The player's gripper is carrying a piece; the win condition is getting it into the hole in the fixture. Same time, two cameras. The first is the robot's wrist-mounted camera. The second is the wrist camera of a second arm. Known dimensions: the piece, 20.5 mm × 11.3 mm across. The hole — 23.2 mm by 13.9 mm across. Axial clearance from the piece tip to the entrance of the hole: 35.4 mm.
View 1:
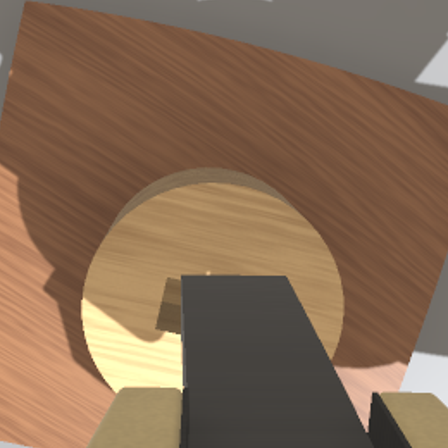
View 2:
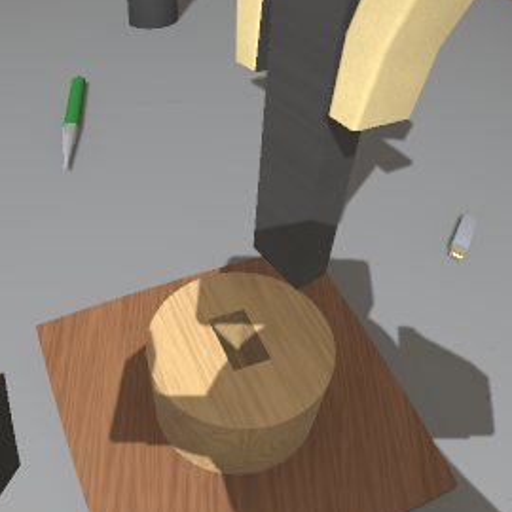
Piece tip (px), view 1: [233, 302]
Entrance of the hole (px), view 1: [206, 313]
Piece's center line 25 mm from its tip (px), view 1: [245, 350]
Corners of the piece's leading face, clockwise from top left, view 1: [181, 274], [286, 275], [283, 329], [180, 328]
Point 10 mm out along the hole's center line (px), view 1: [207, 325]
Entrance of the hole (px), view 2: [239, 338]
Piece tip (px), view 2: [288, 260]
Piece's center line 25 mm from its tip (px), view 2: [298, 199]
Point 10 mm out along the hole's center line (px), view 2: [240, 321]
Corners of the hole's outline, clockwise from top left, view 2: [208, 319], [243, 308], [271, 358], [233, 371]
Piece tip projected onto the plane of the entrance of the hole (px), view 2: [275, 329]
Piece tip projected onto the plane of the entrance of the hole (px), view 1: [224, 262]

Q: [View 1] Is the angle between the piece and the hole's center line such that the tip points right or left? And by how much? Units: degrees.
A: 1° left

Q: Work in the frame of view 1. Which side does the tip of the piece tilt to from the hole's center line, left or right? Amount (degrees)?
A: 1° left

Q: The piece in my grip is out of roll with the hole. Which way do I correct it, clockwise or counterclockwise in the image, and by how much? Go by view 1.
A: Clockwise, by 13°.

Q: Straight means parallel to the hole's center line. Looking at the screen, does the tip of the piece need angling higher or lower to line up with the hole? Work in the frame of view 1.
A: Lower

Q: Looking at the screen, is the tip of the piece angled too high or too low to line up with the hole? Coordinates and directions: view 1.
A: Too high

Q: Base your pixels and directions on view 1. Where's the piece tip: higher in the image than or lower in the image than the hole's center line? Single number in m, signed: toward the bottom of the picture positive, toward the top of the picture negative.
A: -0.0130

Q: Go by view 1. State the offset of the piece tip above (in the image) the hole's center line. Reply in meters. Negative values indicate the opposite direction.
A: 0.0130

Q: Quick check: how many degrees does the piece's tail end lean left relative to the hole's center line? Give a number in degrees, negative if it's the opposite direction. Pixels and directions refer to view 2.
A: 1

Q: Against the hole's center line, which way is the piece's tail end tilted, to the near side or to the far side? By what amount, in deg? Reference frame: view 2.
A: 2° to the near side

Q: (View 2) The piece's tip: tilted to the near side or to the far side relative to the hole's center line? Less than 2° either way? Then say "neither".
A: Far side
